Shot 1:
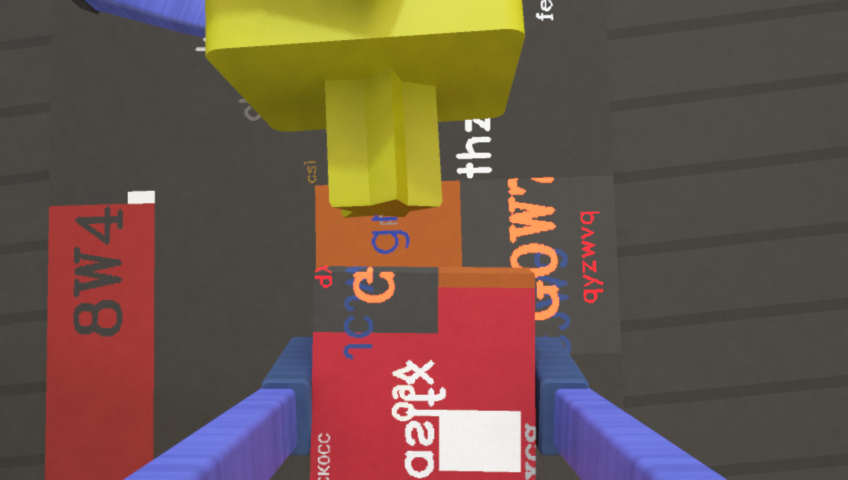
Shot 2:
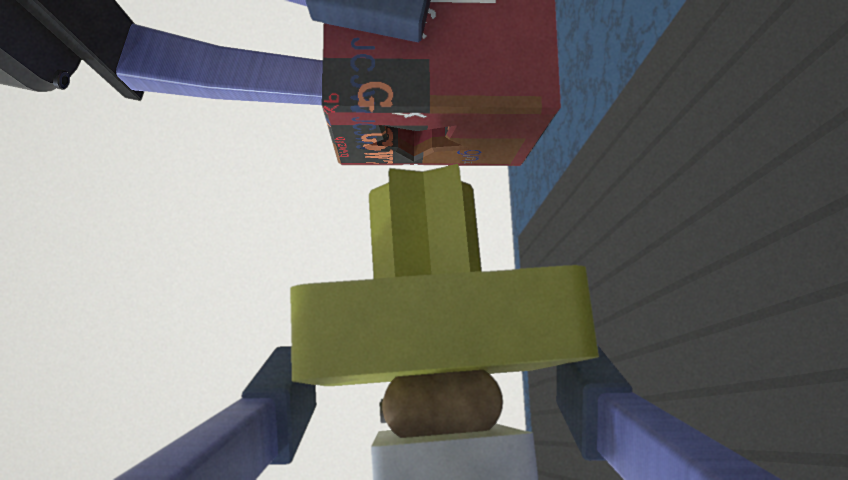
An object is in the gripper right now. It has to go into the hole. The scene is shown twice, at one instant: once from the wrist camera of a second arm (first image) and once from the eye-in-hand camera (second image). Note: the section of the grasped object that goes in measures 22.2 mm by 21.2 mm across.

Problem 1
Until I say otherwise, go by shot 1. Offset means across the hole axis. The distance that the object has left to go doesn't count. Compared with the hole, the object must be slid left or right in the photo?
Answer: Right
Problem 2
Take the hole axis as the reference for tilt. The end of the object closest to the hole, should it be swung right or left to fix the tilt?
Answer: It should be swung left.
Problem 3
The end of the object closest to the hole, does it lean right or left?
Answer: It leans right.
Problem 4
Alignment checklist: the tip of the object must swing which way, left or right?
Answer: left
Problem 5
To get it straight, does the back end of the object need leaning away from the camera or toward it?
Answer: Toward the camera
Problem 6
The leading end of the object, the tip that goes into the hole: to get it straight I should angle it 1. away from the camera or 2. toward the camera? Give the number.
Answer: 1
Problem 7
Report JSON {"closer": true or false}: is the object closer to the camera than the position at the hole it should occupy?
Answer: {"closer": false}
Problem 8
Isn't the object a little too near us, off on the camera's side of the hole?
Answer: No
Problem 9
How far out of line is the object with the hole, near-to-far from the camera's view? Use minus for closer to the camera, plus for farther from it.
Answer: +1.3 mm
